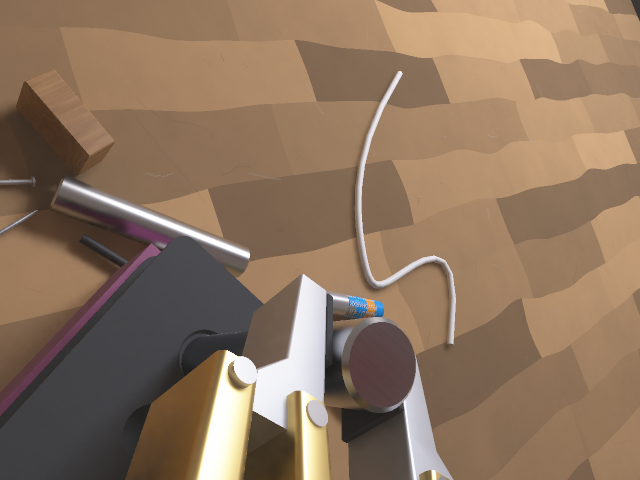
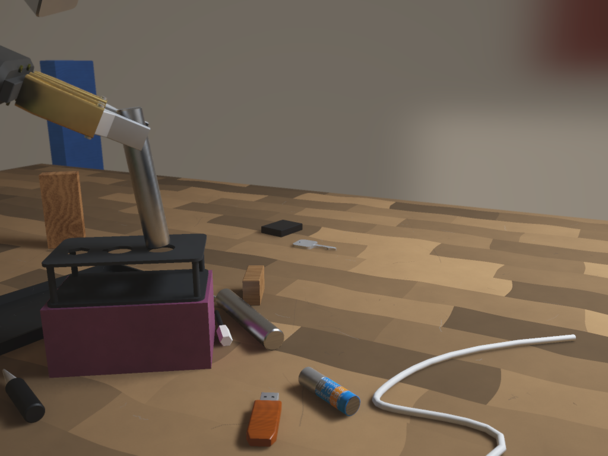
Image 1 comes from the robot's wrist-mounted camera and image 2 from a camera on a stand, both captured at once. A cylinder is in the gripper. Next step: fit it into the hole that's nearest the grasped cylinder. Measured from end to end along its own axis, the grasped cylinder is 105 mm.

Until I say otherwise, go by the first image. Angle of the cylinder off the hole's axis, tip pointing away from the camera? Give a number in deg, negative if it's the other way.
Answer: 6
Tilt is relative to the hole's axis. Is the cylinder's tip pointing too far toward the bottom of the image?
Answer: No
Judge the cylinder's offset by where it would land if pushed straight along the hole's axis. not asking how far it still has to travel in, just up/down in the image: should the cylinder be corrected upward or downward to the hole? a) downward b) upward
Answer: b
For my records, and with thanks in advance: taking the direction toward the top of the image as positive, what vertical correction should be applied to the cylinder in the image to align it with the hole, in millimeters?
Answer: +1 mm
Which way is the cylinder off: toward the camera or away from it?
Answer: Toward the camera, 1 mm.
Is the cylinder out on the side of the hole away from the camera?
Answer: No
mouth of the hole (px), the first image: (205, 358)
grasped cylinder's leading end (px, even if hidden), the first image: (205, 361)
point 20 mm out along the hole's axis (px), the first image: (229, 352)
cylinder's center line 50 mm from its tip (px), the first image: (264, 362)
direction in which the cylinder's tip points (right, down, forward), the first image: [-0.52, 0.19, 0.83]
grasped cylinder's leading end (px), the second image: (158, 245)
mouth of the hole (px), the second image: (161, 248)
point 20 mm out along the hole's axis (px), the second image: (159, 223)
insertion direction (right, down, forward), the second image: [0.01, 0.96, 0.27]
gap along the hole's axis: 2 mm
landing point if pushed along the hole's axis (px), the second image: (158, 248)
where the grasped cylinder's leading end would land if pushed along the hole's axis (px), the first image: (203, 362)
